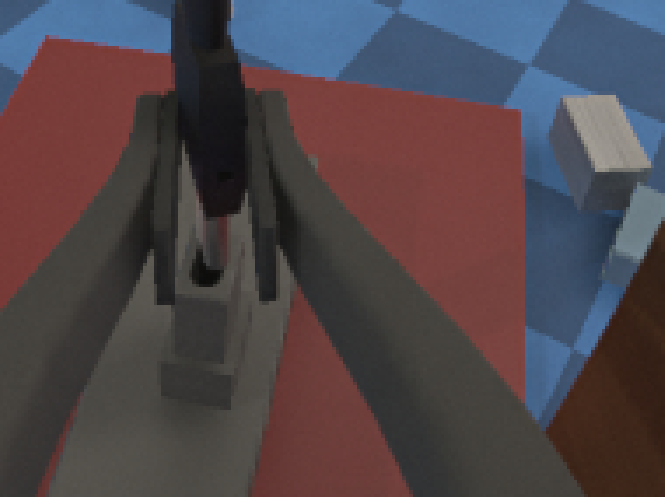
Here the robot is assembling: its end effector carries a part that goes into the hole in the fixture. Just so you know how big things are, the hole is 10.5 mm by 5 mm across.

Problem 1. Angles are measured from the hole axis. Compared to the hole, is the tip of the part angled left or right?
Right.

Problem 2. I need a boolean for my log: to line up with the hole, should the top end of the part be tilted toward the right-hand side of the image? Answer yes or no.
yes

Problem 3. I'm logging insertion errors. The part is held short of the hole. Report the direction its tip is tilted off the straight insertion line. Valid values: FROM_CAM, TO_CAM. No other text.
FROM_CAM

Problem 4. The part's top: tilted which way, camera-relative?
Toward the camera.

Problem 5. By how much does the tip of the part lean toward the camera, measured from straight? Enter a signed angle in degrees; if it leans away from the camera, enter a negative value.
-3°

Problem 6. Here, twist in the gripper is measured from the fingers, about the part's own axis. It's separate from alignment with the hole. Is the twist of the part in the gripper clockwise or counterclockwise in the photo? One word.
counterclockwise

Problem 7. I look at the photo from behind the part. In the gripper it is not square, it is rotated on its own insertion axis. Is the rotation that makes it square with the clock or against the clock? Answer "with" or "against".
with

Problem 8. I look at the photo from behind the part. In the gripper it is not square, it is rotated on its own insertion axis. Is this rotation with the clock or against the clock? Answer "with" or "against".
against

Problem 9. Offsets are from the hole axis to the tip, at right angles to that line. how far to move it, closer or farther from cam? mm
closer, 2.7 mm

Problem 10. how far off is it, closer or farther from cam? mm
farther, 2.7 mm

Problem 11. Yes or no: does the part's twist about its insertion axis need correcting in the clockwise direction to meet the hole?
Yes

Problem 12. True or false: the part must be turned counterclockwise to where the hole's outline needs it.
False
